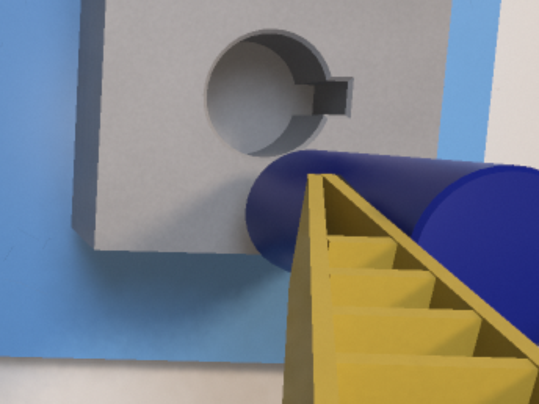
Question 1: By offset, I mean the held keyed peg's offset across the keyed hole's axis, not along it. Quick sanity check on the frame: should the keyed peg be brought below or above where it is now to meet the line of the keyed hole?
Above

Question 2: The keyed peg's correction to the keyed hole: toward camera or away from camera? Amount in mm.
Toward camera, 7 mm.
